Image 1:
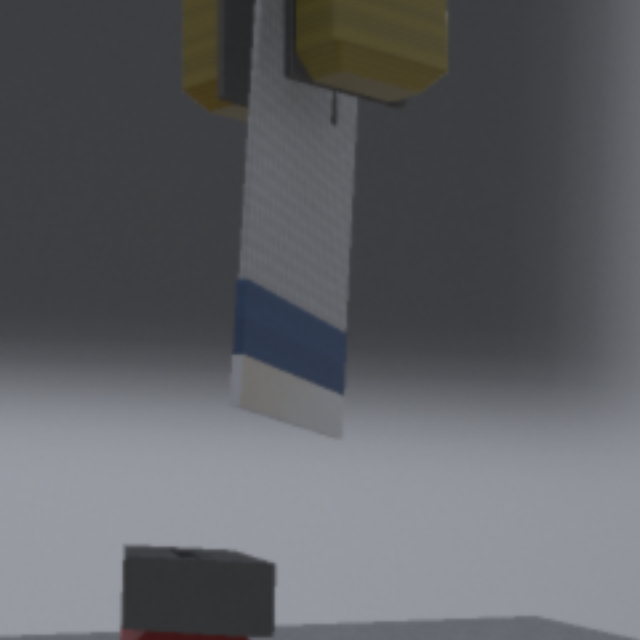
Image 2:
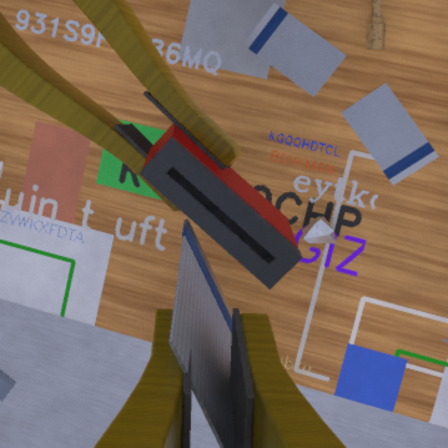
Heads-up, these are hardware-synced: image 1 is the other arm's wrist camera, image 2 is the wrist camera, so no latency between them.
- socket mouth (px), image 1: (187, 552)
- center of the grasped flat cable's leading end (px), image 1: (291, 423)
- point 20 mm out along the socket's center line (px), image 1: (196, 309)
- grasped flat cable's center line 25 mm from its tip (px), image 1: (306, 140)
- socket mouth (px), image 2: (220, 215)
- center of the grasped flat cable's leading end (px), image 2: (215, 281)
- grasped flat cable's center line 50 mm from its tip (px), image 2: (216, 432)
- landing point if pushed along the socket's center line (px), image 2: (215, 262)
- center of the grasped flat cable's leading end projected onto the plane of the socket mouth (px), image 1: (287, 556)

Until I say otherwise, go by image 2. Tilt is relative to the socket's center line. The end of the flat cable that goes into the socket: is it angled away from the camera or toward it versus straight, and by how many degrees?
Toward the camera, 2°

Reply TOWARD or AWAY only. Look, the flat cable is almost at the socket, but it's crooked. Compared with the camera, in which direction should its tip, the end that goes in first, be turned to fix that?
AWAY

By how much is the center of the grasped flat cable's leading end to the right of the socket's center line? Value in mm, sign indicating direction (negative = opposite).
-2

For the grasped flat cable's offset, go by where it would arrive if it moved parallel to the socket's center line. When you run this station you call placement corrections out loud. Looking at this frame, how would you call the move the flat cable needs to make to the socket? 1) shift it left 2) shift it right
2

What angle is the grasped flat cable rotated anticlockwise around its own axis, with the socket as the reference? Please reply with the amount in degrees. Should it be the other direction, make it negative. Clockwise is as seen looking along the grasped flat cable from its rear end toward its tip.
-23

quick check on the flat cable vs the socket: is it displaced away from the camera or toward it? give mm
away from the camera, 11 mm

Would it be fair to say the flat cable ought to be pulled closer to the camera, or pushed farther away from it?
pulled

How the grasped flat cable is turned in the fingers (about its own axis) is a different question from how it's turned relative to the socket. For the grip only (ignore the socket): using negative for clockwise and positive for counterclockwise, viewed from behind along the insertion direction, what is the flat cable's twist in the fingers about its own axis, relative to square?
26°

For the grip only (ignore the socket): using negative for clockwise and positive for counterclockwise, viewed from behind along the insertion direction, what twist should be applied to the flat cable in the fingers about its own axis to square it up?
-26°
